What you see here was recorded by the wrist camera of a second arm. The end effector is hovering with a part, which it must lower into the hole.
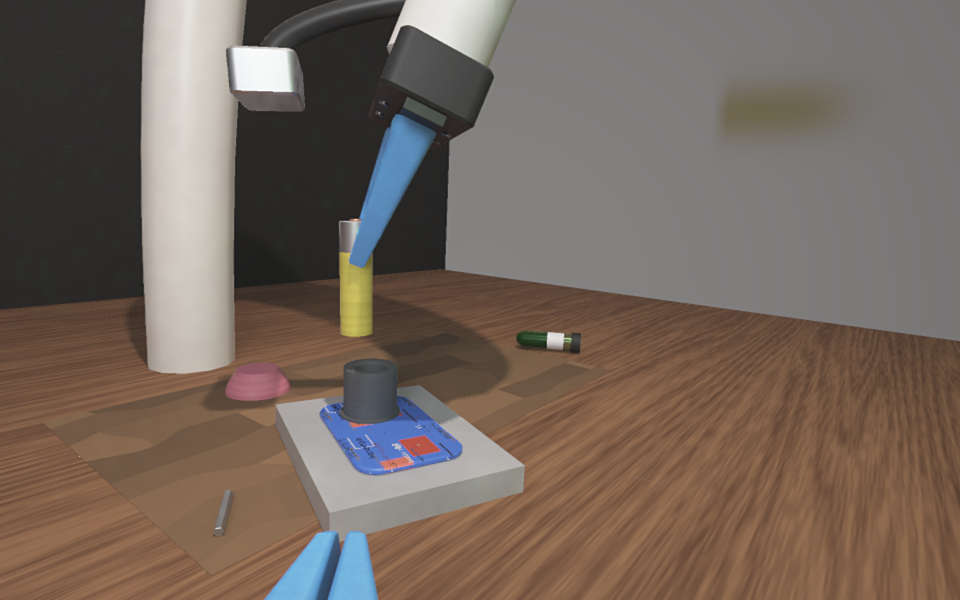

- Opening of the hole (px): (370, 365)
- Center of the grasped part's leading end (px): (356, 333)
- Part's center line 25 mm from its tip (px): (356, 291)
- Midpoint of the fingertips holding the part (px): (355, 263)
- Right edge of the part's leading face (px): (372, 333)
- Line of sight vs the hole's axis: 73°
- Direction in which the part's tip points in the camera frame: [-0.03, 0.98, 0.17]
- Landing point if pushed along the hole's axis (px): (356, 368)
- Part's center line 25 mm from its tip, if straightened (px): (356, 291)
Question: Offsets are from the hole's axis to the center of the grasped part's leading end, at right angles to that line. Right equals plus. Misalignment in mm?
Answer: -8.4 mm
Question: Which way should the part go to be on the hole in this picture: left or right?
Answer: right
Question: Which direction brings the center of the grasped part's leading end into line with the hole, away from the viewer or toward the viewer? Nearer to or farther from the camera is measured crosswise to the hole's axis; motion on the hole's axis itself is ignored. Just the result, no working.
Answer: Away
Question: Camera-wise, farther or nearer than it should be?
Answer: Nearer
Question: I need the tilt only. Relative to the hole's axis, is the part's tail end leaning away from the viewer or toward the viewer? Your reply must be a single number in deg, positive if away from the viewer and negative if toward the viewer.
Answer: 0
